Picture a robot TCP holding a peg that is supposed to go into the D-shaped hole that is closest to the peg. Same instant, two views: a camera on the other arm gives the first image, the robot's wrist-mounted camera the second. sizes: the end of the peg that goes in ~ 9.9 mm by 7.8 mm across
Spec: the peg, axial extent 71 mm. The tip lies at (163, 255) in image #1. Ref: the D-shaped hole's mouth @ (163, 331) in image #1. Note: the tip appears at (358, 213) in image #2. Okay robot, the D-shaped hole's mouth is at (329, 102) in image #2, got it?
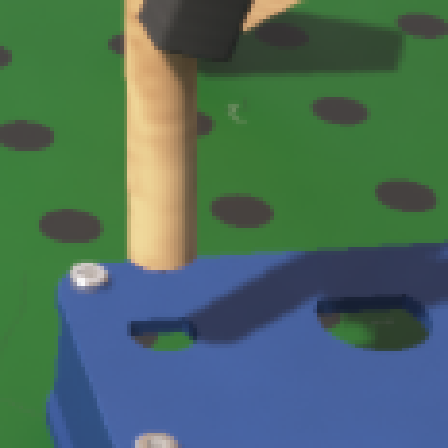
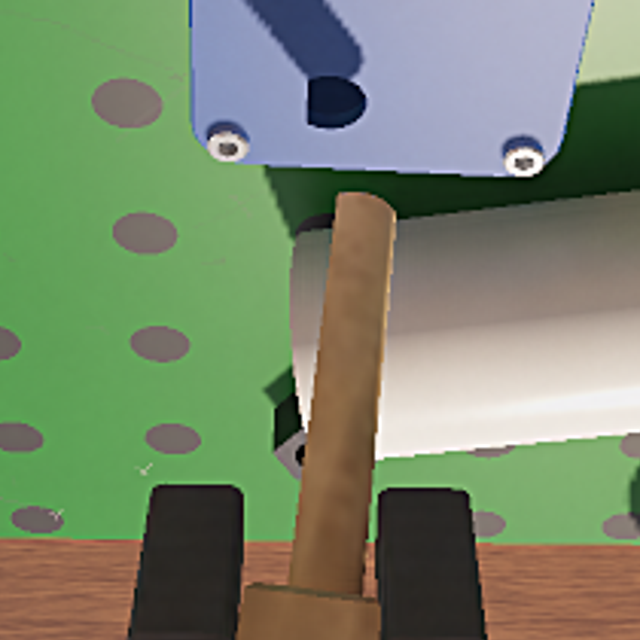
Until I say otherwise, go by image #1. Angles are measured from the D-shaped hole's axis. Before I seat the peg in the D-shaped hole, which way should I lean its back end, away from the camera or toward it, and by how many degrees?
Toward the camera, by 3.5 degrees.

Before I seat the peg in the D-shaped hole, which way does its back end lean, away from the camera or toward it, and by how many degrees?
Away from the camera, by 3.5 degrees.
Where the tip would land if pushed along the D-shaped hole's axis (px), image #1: (152, 348)

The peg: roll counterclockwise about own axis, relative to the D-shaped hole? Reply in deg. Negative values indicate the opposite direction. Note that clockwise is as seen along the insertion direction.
2.0
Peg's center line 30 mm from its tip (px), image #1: (161, 68)
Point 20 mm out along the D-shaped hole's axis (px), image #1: (176, 221)

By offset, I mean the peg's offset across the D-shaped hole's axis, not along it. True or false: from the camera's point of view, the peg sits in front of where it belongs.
True

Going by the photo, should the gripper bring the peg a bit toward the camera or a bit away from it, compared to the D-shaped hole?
A bit away from the camera, 5.0 mm.

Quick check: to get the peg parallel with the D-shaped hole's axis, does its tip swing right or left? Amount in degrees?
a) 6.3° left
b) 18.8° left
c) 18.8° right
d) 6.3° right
a

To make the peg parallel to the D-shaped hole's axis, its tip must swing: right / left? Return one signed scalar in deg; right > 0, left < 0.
-6.3
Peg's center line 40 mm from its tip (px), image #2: (323, 525)
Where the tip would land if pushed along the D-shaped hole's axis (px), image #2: (358, 118)

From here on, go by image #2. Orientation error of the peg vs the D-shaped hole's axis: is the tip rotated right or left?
Right

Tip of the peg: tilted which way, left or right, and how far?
5.6° to the right
